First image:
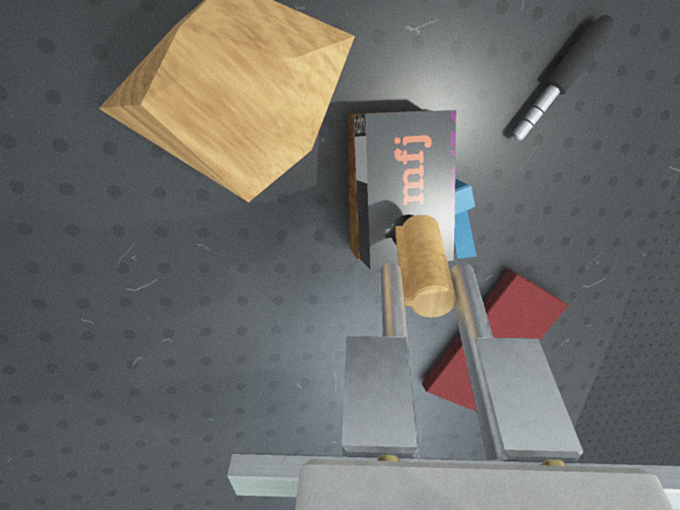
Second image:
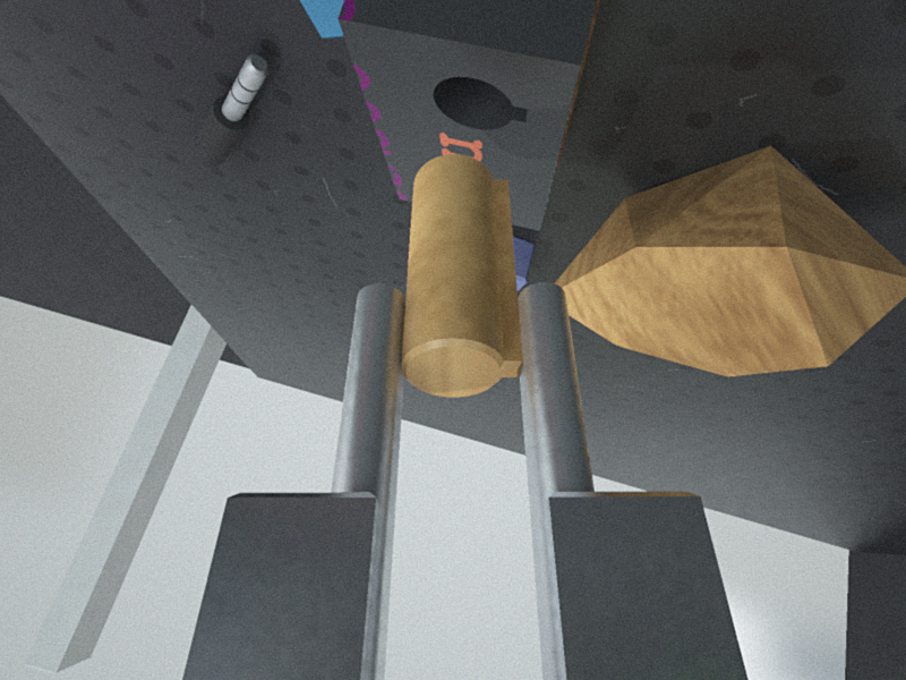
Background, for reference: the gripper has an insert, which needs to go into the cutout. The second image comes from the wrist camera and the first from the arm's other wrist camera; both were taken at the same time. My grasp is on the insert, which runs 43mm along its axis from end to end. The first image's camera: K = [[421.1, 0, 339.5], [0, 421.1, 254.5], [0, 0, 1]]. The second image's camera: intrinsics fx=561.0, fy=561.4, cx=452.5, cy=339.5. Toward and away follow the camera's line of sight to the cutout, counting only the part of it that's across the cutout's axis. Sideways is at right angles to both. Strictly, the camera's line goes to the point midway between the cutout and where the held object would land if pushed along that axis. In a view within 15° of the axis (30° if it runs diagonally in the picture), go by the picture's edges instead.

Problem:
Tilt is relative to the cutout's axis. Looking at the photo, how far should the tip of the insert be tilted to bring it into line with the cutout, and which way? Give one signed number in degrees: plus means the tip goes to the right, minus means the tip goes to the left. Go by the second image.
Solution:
10°
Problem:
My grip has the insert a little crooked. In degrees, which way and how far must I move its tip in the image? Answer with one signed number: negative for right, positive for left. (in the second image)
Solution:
-10°
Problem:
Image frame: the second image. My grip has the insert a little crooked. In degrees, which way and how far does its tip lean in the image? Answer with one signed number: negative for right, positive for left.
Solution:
10°
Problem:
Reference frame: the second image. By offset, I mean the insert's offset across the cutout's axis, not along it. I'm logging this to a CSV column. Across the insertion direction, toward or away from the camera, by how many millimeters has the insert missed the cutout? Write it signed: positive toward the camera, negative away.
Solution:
-4.1
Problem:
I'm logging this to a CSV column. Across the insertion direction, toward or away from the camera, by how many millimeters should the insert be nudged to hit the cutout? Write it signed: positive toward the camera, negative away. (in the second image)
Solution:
4.1
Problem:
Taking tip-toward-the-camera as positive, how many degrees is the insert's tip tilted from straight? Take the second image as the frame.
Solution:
-27 degrees
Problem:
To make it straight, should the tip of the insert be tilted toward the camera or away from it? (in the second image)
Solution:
The tip should be tilted 27° toward the camera.
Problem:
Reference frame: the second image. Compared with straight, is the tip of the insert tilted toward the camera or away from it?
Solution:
The tip is tilted 27° away from the camera.
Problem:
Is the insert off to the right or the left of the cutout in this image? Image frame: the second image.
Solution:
The right
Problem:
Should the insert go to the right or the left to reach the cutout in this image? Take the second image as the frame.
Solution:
The left
